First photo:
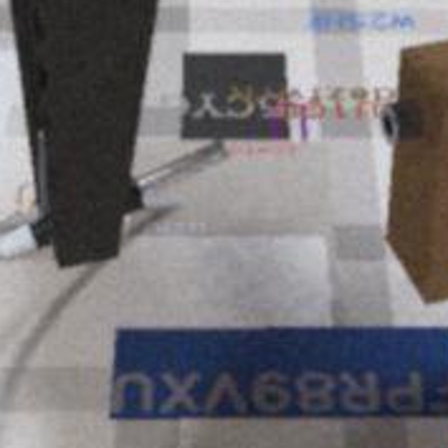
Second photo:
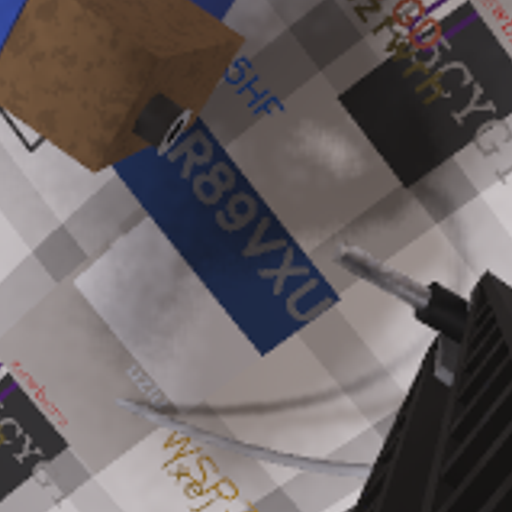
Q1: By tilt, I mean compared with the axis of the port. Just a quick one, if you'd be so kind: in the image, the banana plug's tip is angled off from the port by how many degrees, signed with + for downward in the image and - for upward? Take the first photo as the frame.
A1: -14°

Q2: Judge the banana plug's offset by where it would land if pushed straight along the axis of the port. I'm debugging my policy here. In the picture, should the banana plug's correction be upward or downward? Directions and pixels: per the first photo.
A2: Downward

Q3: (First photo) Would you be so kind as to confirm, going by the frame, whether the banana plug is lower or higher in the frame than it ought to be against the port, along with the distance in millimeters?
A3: Higher, 1.7 mm

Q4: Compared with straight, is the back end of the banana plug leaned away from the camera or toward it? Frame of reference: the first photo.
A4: Away from the camera
